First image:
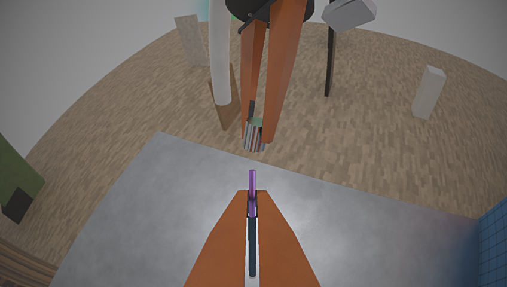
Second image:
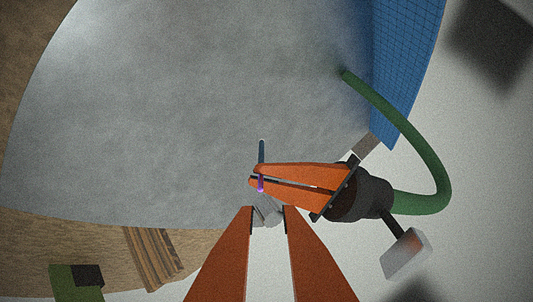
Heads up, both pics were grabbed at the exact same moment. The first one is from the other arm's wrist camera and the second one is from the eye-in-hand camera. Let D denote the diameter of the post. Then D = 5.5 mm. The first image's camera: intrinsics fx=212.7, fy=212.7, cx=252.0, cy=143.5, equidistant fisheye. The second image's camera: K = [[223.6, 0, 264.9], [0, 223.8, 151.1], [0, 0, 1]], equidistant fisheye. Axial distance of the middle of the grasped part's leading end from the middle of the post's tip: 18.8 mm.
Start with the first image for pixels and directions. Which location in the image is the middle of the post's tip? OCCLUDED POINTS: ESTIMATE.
(252, 170)
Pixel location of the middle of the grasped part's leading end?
(253, 146)
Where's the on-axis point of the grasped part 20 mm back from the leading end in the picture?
(257, 123)
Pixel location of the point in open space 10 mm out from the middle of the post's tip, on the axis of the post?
(252, 157)
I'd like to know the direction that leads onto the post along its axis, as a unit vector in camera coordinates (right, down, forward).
[0.00, 1.00, 0.08]
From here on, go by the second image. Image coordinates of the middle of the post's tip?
(260, 189)
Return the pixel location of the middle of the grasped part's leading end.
(262, 203)
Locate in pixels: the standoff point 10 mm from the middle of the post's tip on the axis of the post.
(260, 196)
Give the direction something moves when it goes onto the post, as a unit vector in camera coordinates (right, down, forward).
[0.00, -0.45, 0.90]
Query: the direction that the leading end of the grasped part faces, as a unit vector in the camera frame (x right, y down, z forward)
[-0.43, -0.43, 0.79]
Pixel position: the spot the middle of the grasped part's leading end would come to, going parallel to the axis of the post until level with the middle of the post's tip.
(262, 189)
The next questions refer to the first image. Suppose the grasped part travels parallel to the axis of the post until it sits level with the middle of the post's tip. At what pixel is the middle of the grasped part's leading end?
(253, 170)
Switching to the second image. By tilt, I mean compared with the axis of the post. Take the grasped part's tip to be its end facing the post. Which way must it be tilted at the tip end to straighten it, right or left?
right
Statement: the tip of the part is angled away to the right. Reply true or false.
false
